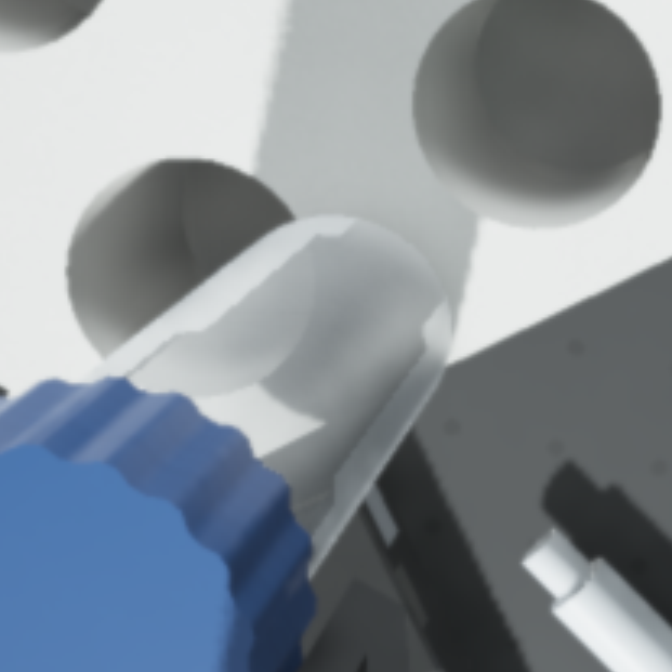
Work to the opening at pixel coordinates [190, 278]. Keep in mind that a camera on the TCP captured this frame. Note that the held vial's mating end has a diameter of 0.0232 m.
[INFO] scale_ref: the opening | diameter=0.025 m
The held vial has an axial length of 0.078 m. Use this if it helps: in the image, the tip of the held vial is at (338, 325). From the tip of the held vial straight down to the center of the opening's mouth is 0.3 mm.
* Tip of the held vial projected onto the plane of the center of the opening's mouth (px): (339, 324)
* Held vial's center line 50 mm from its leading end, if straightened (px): (167, 495)
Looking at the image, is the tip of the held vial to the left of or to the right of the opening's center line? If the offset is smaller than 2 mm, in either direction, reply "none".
Right
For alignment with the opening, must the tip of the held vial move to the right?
No
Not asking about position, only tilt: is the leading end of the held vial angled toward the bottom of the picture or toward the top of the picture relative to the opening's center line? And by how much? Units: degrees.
Up, 1 deg
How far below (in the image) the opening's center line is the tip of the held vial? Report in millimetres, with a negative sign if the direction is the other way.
4.9
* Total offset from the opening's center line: 15.5 mm
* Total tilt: 1 deg
